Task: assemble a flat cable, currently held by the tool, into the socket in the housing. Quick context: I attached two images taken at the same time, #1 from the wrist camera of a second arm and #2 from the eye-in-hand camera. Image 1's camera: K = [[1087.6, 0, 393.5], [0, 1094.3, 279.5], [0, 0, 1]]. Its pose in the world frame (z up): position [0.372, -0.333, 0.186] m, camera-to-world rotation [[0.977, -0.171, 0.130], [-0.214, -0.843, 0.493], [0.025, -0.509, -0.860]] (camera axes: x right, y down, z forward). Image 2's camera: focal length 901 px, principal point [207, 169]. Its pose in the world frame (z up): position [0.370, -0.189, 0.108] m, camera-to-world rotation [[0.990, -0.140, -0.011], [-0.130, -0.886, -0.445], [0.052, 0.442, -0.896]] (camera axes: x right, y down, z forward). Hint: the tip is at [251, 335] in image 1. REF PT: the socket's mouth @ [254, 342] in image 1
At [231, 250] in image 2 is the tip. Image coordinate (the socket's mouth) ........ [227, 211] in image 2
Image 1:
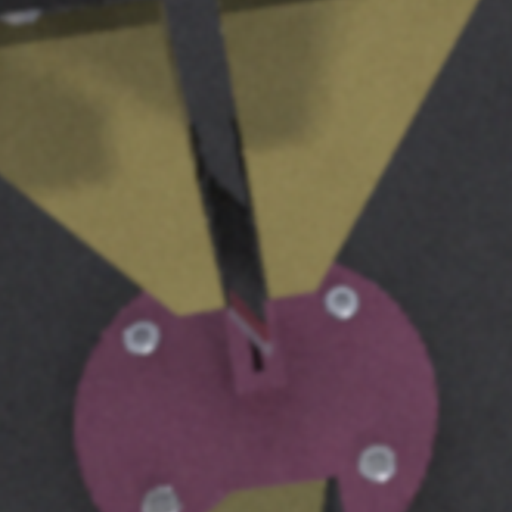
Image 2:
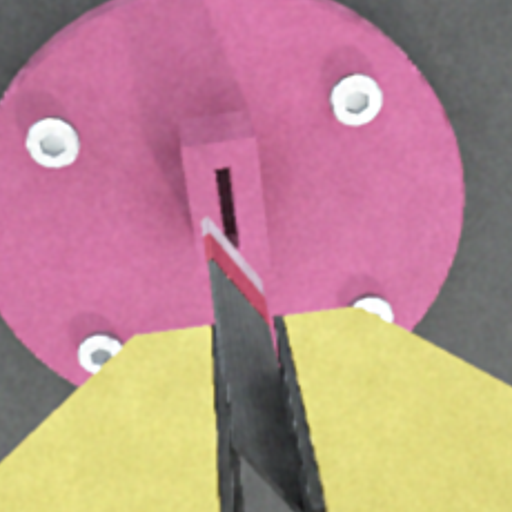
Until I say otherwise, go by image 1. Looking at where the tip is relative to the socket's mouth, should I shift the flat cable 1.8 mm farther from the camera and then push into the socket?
Not yet. Tilt the flat cable's back end 4° closer to the camera, pivoting on its tip. Roll it 29° clockwise, as seen from its back end. Then make that move, and push it straight in.
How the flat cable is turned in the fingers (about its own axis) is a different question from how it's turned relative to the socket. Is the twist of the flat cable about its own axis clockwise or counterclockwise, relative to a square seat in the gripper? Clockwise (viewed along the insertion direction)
counterclockwise
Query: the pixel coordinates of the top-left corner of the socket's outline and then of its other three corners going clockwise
[244, 316], [254, 314], [263, 370], [254, 371]
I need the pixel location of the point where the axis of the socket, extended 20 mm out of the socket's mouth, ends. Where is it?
[243, 285]
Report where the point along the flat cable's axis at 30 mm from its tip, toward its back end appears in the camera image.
[234, 228]
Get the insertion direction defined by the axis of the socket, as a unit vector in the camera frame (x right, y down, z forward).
[-0.03, 0.51, 0.86]
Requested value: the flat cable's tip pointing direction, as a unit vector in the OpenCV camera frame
[-0.02, 0.57, 0.82]
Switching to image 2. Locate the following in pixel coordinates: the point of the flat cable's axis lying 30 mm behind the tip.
[260, 414]
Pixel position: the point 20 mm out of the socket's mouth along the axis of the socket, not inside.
[242, 307]
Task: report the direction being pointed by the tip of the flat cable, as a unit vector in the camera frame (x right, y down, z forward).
[-0.06, -0.38, 0.92]
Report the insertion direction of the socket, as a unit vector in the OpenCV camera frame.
[-0.05, -0.44, 0.90]
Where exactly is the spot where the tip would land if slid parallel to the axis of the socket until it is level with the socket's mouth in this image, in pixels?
[227, 224]
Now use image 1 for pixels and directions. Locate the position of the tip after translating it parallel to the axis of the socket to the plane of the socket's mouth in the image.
[254, 351]
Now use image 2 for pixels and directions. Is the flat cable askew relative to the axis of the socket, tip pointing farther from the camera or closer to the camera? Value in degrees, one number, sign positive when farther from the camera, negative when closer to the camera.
4
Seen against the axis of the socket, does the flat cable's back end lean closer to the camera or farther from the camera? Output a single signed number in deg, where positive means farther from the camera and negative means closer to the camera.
-4
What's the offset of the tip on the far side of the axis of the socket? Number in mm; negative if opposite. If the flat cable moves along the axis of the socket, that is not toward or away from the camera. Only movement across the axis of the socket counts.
1.8
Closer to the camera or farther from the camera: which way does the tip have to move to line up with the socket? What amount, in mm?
closer, 1.8 mm
